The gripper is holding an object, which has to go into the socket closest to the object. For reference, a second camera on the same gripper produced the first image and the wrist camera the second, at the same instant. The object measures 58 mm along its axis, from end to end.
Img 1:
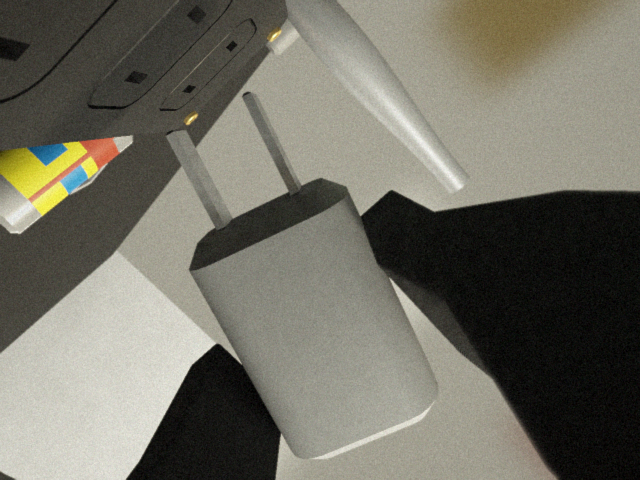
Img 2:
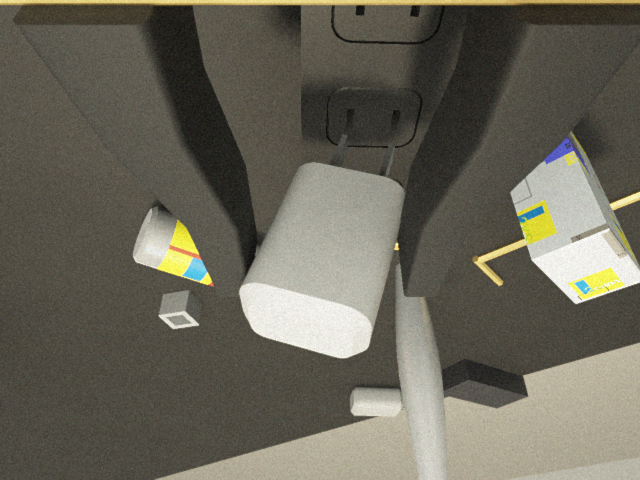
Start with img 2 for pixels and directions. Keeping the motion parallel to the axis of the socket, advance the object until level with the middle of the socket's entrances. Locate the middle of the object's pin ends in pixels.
(365, 121)

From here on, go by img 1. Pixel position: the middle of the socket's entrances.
(166, 46)

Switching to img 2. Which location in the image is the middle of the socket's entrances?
(372, 119)

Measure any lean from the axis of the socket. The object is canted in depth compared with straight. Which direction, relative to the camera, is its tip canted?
Away from the camera

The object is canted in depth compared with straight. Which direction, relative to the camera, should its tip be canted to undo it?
Toward the camera

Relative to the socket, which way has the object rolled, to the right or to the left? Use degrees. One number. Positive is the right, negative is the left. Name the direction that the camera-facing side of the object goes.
-2

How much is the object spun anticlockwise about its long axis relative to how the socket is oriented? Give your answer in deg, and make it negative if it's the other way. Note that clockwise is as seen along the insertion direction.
2

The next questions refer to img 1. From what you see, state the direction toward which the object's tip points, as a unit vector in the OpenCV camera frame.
[-0.43, -0.88, -0.22]

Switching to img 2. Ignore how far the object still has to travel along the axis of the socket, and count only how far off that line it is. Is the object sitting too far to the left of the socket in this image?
Yes

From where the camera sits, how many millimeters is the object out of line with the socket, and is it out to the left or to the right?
2.1 mm, to the left

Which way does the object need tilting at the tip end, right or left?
Left

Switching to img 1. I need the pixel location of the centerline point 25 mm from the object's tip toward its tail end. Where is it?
(285, 255)

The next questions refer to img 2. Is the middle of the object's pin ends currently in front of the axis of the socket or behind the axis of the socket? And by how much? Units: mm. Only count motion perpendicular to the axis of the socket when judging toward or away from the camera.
behind, 0.5 mm

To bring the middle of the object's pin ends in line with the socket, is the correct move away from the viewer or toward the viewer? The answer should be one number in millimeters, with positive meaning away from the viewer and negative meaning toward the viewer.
-0.5

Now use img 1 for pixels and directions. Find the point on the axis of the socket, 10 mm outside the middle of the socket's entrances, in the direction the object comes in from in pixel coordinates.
(215, 99)

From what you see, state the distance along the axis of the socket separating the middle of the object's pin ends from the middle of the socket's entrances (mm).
10.7 mm

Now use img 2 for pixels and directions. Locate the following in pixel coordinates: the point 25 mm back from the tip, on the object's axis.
(343, 213)

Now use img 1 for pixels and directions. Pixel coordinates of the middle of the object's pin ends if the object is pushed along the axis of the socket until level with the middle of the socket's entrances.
(159, 56)

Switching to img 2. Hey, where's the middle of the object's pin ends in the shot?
(367, 147)

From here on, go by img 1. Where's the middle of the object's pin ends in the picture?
(211, 112)

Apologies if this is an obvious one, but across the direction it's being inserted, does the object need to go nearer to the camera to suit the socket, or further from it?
nearer

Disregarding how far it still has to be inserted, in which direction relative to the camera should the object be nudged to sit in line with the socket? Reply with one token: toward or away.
toward

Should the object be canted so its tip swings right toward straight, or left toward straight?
Left

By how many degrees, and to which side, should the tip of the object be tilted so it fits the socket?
17° to the left
